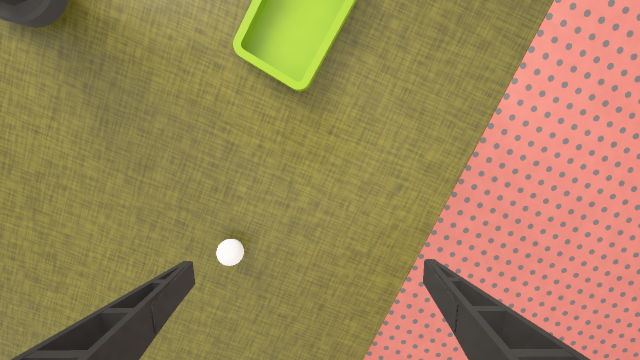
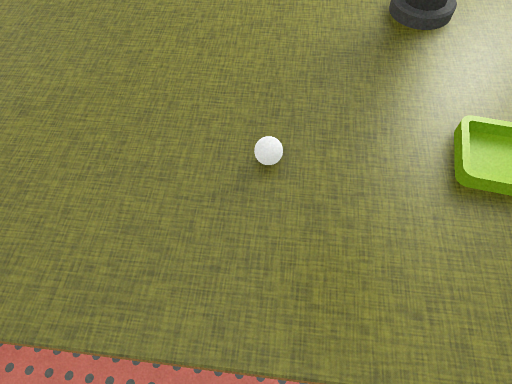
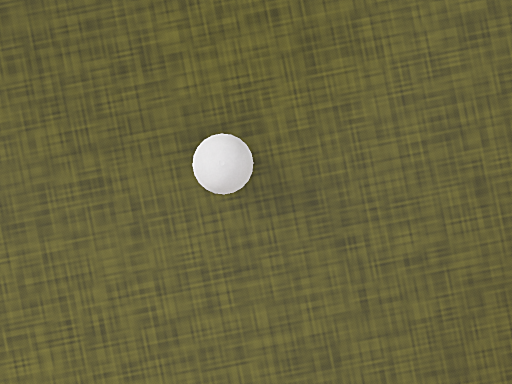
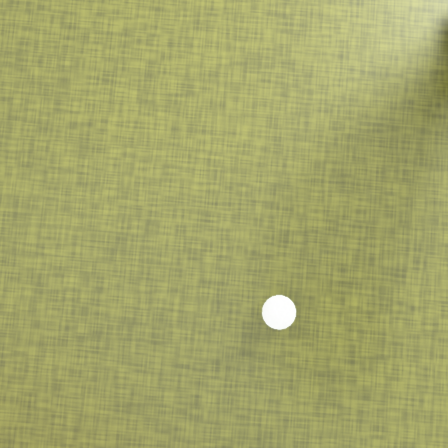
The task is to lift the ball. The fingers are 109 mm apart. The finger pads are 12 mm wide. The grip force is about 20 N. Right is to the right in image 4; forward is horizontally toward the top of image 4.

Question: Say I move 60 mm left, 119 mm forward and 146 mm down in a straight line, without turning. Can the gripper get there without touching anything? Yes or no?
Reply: Yes
